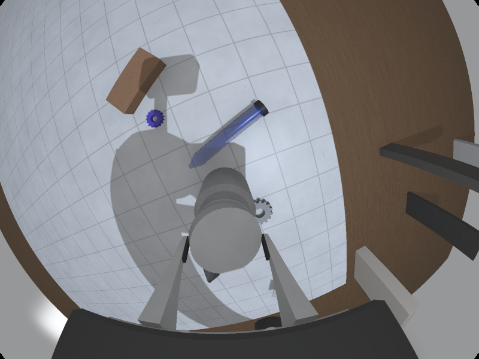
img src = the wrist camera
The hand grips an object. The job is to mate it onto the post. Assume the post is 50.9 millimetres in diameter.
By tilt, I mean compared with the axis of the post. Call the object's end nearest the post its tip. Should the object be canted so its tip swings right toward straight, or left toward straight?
Right
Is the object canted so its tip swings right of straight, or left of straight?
Left
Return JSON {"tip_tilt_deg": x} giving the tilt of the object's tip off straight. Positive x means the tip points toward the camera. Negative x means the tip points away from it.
{"tip_tilt_deg": -10}
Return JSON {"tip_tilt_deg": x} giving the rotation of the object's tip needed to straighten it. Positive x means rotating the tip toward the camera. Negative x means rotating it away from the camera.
{"tip_tilt_deg": 10}
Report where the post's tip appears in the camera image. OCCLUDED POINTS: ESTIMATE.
(225, 225)
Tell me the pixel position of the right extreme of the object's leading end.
(255, 232)
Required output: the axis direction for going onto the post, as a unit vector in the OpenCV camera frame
[-0.07, -0.29, 0.95]
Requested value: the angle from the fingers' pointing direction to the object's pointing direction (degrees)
21°
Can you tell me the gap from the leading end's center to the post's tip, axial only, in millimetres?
15.0 mm
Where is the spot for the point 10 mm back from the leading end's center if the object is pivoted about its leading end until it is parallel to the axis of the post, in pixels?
(223, 243)
